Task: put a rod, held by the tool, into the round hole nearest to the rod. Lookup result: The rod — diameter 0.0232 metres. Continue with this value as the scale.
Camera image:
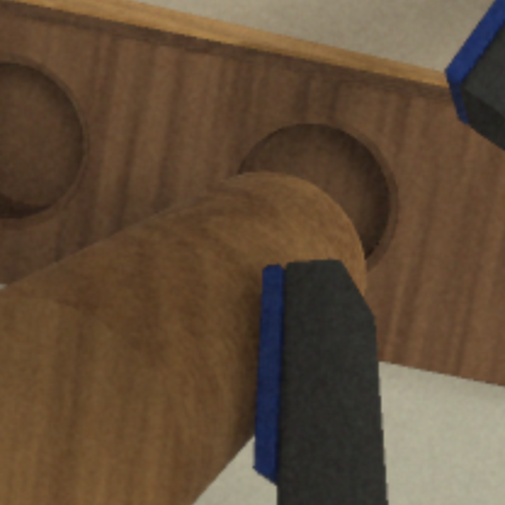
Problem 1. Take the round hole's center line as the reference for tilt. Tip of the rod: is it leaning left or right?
Right.
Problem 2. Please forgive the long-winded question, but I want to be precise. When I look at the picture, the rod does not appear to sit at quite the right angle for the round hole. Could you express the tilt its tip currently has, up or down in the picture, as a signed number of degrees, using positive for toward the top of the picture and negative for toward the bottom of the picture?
+2°
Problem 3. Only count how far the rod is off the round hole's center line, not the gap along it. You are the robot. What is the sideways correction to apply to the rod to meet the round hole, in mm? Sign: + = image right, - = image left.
-6 mm
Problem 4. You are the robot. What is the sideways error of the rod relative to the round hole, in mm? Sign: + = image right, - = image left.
+6 mm
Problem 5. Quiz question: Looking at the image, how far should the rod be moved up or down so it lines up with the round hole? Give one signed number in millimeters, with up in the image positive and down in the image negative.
-1 mm
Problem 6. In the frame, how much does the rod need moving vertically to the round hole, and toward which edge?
1 mm, toward the bottom edge
